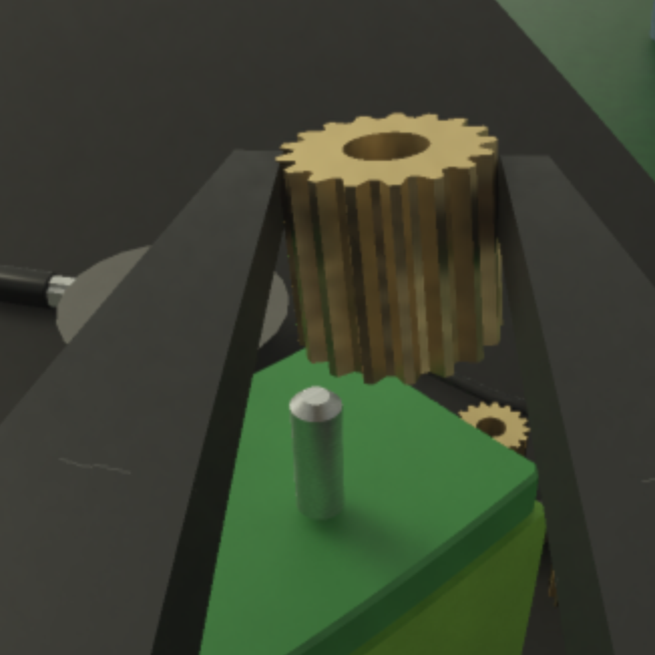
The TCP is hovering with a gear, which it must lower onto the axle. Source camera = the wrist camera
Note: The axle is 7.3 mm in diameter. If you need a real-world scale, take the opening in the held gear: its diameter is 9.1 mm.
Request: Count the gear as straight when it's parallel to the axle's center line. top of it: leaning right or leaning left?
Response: left
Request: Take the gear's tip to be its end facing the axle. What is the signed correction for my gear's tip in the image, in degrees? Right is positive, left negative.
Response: -5°
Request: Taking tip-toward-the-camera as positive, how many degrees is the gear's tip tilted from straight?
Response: 7 degrees
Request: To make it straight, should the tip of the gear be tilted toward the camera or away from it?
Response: The tip should be tilted 7° away from the camera.
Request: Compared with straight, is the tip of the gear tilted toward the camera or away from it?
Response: The tip is tilted 7° toward the camera.
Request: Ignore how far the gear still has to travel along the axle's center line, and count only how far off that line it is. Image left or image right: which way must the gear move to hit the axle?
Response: Image left
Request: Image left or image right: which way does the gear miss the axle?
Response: Image right
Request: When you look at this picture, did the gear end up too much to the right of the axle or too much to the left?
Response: right
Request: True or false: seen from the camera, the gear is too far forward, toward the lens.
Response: True
